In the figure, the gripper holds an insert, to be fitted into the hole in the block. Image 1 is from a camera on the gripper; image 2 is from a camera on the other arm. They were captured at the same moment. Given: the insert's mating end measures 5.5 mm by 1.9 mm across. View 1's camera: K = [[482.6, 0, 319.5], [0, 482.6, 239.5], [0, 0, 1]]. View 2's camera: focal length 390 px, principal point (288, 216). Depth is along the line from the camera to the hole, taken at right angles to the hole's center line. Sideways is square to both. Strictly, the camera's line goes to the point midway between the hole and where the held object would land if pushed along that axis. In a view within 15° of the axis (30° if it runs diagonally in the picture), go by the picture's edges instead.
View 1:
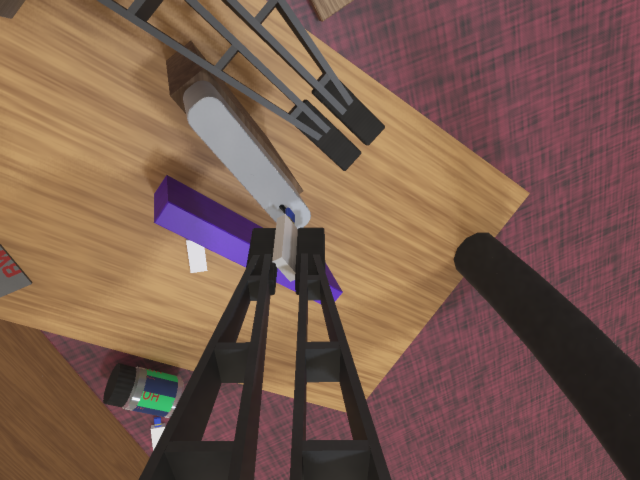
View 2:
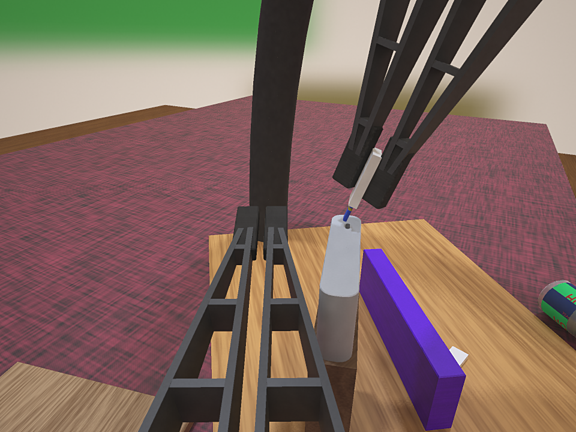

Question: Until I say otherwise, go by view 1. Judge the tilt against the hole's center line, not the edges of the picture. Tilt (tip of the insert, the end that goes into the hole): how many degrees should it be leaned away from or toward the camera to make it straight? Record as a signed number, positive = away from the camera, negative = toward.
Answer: 2°

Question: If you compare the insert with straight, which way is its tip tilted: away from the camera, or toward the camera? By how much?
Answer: Toward the camera, 2 degrees

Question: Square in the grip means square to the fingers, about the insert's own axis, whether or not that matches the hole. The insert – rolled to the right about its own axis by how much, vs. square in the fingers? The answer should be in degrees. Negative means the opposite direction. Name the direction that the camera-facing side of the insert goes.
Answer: -31

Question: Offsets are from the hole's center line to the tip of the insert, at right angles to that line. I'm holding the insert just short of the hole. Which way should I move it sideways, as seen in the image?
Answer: Left.

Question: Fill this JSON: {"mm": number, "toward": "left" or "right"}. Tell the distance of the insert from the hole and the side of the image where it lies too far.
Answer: {"mm": 2, "toward": "right"}

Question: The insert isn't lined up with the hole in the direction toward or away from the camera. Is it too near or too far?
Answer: Too far

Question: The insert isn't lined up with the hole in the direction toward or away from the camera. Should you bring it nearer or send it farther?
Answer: Nearer

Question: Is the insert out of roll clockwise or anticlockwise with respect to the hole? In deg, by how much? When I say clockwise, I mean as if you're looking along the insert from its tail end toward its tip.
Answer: Clockwise, 1°

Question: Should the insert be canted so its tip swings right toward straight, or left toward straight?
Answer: Left

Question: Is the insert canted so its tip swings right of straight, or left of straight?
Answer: Right

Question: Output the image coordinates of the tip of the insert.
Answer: (290, 212)

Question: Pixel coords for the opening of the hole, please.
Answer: (284, 209)

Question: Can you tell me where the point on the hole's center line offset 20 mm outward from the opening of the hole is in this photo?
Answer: (295, 231)

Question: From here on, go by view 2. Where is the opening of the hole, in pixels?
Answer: (347, 226)

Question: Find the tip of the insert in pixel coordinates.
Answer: (344, 219)

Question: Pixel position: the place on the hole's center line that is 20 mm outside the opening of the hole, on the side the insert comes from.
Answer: (351, 186)

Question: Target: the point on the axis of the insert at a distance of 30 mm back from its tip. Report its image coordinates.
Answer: (372, 163)

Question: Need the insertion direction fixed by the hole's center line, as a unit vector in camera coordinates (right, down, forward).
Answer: [-0.01, 0.90, 0.43]

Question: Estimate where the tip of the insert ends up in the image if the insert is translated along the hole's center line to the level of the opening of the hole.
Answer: (344, 224)

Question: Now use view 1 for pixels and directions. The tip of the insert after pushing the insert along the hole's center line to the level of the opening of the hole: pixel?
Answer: (288, 209)

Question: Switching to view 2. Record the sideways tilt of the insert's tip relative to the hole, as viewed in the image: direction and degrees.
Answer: Left, 19°

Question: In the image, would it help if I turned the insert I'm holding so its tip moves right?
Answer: Yes

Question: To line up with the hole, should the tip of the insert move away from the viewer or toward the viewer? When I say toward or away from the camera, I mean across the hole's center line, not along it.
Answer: Toward
